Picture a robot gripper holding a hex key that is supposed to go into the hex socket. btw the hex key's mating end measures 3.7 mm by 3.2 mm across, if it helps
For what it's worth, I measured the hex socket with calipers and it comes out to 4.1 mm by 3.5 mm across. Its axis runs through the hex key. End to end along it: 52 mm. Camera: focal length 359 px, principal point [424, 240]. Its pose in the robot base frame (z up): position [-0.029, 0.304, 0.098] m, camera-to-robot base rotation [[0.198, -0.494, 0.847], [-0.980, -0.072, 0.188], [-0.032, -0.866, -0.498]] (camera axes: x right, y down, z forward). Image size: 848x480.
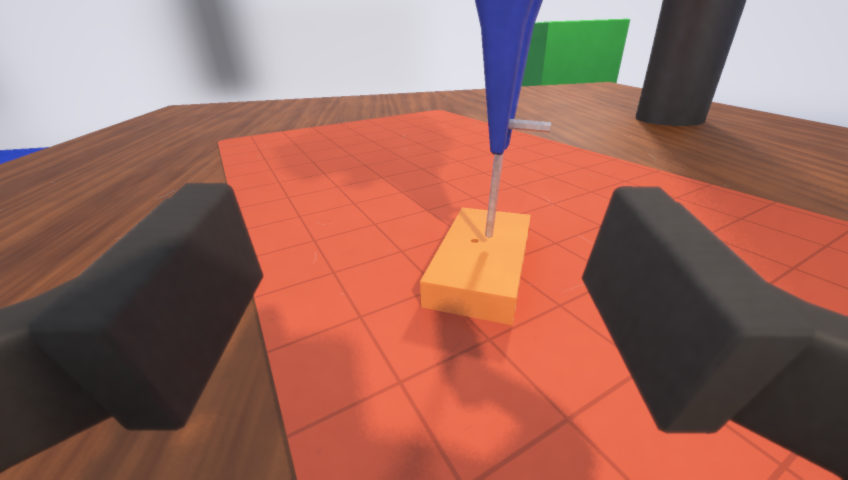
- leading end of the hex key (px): [488, 236]
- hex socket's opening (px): [474, 240]
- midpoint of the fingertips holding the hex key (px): [499, 150]
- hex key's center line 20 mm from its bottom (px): [493, 195]
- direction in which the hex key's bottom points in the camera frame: [-0.01, 0.86, 0.51]
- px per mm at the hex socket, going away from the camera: 1.1
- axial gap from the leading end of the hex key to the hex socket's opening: 4.8 mm
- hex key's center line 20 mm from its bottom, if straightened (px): [491, 195]
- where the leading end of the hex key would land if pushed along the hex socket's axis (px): [488, 245]
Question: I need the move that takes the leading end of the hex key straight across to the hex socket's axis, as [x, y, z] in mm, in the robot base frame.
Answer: [3.5, 6.3, 0.0]
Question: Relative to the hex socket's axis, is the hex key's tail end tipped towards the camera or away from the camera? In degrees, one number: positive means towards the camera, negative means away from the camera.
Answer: +1
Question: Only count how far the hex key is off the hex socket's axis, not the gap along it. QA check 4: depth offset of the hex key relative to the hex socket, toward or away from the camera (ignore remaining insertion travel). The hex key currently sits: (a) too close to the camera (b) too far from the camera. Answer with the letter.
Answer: a
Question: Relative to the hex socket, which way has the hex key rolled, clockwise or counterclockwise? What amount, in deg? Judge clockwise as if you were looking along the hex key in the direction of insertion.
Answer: Can't tell exactly from this view: probably between 12° clockwise and 44° counterclockwise. I'd look again from closer, or from another side.
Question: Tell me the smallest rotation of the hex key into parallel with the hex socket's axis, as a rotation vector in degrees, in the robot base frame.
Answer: [-3, 0, 0]
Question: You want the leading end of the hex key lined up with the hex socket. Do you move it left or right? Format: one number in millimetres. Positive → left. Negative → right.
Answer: +6.2
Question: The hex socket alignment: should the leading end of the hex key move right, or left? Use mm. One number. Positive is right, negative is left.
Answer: -6.2
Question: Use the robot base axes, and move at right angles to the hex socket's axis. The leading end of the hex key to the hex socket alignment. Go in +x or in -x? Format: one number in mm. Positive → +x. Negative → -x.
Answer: +3.5
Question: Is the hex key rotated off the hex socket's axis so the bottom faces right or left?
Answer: left
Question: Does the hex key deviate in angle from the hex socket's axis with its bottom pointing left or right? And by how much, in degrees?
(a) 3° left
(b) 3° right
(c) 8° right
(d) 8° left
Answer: a
